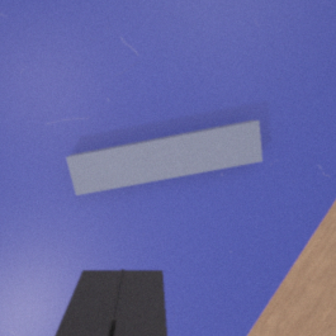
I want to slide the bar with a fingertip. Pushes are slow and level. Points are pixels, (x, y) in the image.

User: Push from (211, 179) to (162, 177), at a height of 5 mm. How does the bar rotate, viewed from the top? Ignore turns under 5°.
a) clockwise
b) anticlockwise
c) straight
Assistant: c
